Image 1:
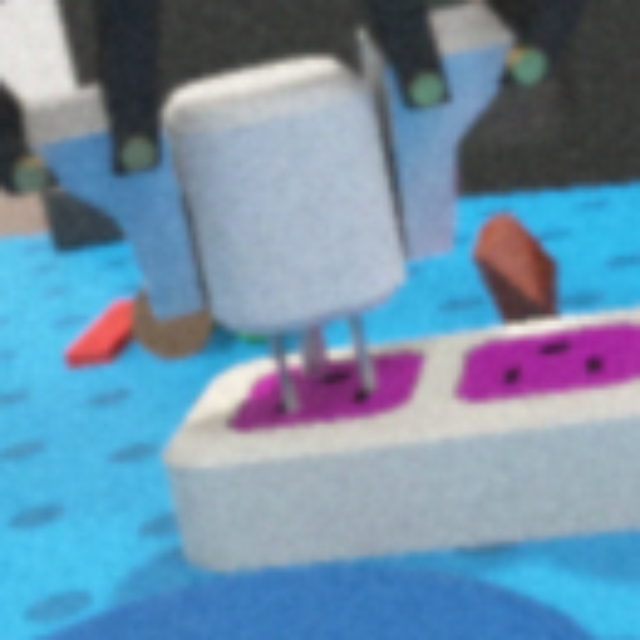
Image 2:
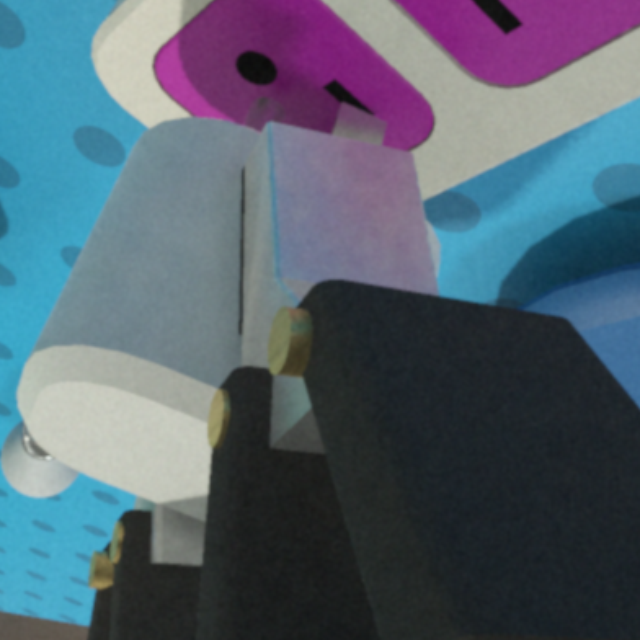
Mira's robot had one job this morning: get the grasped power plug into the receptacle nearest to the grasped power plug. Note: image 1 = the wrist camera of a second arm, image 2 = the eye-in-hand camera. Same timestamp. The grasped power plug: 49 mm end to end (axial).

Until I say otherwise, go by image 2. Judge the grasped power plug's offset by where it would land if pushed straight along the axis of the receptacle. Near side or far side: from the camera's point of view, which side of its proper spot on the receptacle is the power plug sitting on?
Far side

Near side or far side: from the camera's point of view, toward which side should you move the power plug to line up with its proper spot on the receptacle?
Near side

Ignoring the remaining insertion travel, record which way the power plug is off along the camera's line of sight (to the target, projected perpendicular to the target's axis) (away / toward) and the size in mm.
Away, 2 mm

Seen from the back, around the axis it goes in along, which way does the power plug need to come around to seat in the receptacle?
Clockwise

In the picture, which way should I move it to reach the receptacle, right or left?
left

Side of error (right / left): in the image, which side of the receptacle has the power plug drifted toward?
Right

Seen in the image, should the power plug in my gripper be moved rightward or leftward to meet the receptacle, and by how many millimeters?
Leftward, 4 mm

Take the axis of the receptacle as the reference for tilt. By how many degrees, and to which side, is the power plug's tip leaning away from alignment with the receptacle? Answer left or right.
2 degrees, left

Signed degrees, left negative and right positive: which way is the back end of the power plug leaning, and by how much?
+2°
